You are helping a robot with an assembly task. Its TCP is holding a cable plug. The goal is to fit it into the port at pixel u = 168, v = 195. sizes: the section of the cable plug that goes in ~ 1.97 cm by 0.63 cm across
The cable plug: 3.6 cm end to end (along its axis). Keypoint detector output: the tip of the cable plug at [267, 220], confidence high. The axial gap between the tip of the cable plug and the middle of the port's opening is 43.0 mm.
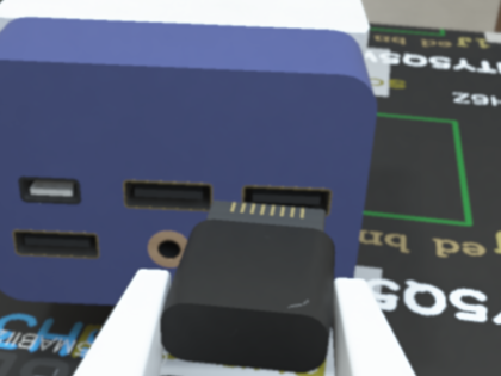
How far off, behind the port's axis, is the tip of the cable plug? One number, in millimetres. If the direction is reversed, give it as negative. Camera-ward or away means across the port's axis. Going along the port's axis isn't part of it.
-21.7
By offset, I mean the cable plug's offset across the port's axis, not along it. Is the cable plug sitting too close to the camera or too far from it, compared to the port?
Too close
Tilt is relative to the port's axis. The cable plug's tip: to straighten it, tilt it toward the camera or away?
Toward, by 2°.
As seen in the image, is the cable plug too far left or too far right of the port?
Too far right
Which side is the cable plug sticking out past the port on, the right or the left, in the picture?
right
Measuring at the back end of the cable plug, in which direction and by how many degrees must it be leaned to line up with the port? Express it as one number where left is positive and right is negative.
-6°
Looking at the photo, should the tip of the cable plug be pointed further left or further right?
It should be pointed further left.
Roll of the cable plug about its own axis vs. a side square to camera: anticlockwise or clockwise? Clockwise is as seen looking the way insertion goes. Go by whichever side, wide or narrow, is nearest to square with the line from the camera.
Anticlockwise
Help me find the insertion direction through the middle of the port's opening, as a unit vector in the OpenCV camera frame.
[0.03, -0.57, 0.82]
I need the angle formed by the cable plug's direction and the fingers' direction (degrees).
6
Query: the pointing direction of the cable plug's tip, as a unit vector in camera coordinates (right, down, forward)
[0.12, -0.52, 0.85]
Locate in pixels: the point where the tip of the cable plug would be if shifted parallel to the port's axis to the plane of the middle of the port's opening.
[268, 121]
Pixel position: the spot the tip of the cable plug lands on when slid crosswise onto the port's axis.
[143, 305]
